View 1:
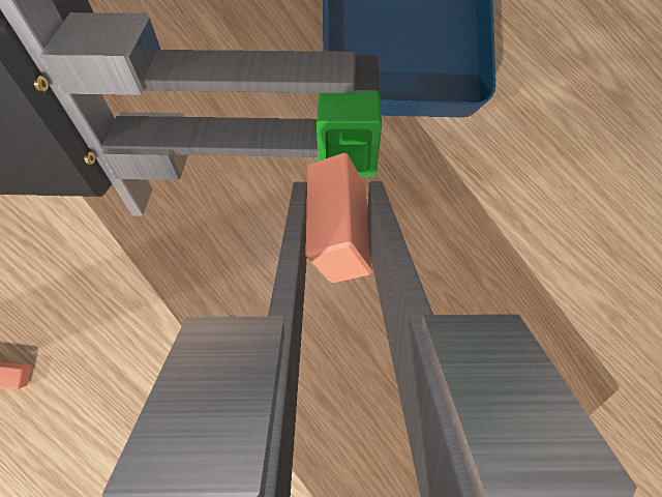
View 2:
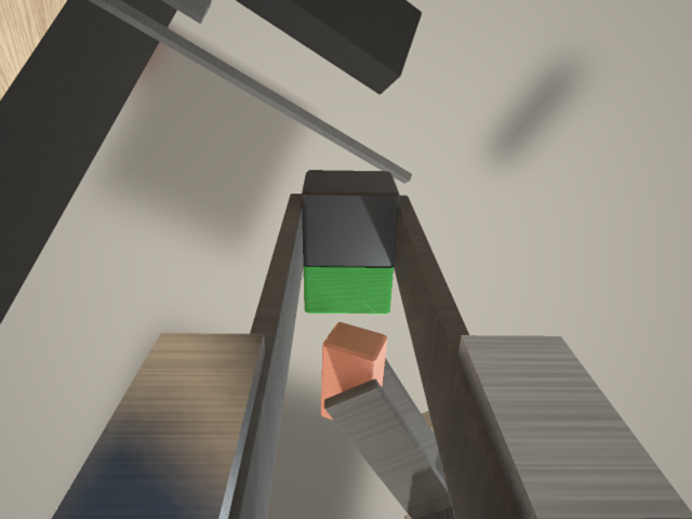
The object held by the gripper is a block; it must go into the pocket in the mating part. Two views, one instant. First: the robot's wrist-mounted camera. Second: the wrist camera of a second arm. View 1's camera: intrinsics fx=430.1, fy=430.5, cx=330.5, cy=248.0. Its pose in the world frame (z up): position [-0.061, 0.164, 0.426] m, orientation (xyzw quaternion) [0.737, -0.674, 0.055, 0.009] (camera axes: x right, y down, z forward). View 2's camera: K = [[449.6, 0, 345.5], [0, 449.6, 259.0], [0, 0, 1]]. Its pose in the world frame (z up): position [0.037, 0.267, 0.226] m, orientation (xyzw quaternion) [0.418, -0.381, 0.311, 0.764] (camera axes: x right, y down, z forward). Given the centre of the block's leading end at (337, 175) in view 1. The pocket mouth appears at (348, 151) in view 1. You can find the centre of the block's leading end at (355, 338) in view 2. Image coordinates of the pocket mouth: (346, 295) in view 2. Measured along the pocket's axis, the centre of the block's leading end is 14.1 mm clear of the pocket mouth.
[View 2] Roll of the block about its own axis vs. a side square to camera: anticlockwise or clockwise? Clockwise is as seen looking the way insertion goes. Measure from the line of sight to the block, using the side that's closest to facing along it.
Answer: anticlockwise
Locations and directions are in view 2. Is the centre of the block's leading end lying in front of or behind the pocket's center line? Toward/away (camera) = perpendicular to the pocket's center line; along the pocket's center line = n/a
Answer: in front
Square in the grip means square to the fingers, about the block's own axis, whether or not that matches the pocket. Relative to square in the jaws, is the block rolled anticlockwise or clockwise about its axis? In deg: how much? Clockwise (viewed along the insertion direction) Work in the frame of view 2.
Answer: 25 deg anticlockwise
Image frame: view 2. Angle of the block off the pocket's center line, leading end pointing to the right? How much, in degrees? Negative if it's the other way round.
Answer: 1
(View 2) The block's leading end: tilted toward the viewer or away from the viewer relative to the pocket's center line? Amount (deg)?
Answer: 2 deg toward
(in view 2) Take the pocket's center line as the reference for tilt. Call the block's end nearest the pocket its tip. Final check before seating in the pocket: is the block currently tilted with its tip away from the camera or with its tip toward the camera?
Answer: It is tilted with its tip 2° toward the camera.
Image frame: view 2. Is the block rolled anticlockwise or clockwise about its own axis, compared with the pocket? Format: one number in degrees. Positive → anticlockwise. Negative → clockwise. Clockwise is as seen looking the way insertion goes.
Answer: 23
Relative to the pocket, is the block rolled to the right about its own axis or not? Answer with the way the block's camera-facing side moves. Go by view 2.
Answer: no
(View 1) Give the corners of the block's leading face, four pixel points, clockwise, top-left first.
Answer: (309, 164), (344, 153), (363, 185), (330, 195)
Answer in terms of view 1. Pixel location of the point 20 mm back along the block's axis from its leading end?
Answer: (338, 226)
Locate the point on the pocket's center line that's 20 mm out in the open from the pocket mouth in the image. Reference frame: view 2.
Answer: (345, 346)
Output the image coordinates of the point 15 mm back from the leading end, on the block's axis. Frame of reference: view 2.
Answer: (353, 372)
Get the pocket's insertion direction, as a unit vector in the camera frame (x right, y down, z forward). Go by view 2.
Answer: [0.02, -0.89, -0.46]
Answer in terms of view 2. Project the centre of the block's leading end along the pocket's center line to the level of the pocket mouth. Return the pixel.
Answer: (357, 301)
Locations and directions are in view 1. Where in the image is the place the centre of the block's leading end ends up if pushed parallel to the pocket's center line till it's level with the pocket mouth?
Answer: (338, 144)
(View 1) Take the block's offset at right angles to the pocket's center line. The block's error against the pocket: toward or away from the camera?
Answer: Toward
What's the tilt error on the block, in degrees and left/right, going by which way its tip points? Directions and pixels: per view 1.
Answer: 2° left
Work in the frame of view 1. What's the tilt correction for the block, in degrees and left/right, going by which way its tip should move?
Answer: 2° right
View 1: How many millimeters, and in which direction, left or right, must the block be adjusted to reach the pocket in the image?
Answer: 4 mm, right
